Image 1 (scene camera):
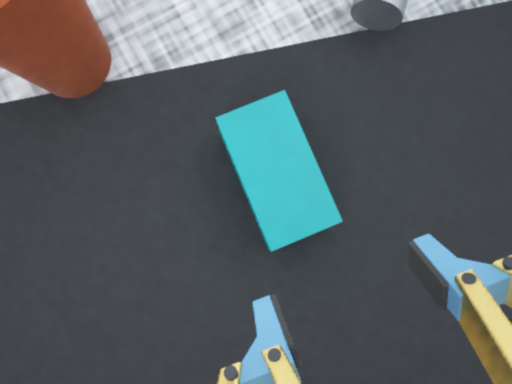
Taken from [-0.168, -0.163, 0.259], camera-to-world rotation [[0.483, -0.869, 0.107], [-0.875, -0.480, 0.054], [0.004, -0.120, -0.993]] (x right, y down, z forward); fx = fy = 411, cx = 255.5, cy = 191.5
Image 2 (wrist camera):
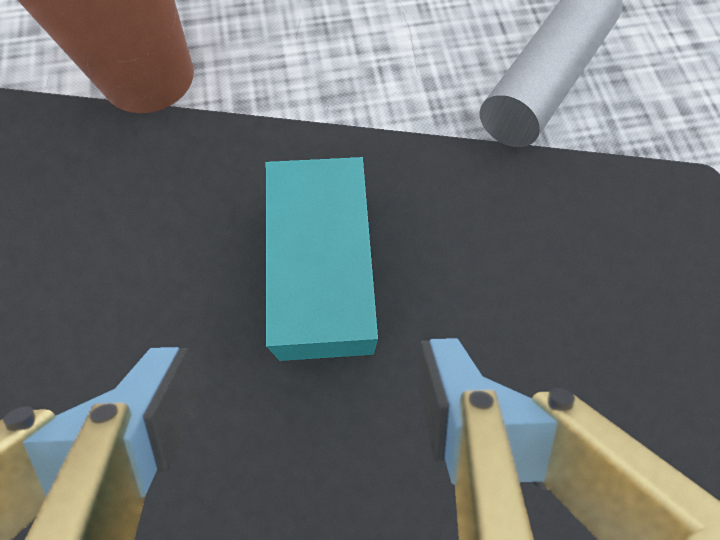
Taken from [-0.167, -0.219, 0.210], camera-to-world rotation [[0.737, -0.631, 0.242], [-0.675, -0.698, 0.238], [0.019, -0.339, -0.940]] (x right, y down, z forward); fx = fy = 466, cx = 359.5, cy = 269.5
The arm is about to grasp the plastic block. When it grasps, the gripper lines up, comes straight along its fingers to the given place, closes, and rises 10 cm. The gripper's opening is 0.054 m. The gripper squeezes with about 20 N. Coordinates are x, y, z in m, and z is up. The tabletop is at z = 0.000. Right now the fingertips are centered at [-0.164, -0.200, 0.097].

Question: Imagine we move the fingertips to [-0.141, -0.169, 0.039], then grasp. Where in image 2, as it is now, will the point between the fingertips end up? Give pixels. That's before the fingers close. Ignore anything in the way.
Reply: [314, 287]

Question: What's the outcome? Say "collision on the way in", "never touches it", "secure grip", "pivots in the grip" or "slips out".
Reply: secure grip
